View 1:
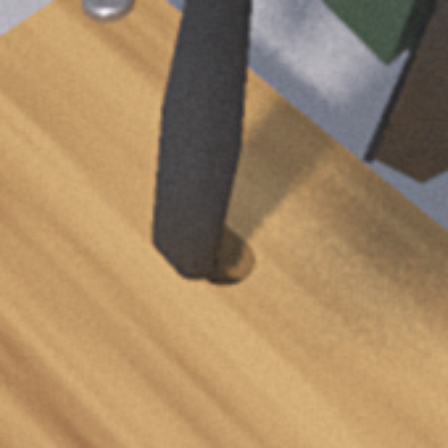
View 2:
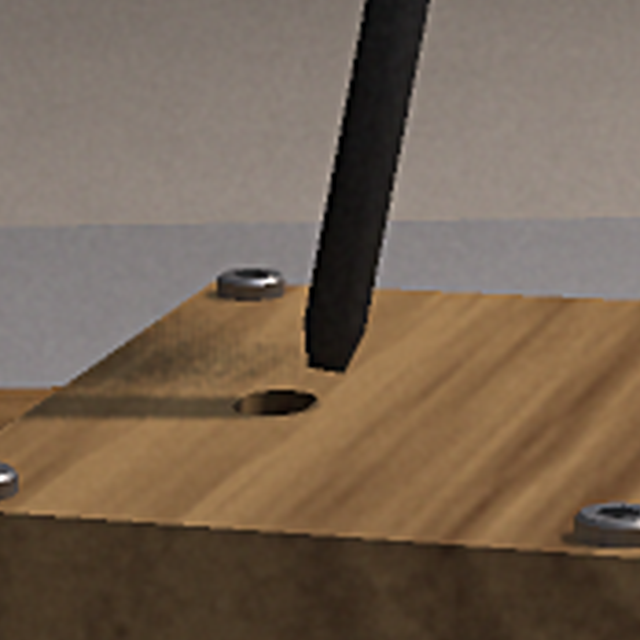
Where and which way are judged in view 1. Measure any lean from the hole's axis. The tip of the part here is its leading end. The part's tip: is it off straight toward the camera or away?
Away, by 16°.

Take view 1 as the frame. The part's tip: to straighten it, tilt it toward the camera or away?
Toward, by 16°.

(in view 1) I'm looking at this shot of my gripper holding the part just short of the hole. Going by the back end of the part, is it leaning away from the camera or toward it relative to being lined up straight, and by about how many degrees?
Toward the camera, 16°

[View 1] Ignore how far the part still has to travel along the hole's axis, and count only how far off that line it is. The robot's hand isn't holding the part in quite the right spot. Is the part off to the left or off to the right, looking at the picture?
It's off to the left.

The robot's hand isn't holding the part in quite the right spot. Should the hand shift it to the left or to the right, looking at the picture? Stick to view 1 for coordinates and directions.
It should shift it to the right.

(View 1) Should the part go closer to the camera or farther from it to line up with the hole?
Farther

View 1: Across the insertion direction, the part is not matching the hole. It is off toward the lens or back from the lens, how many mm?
Toward the lens, 2.8 mm.

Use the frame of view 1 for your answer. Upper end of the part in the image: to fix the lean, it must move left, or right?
left
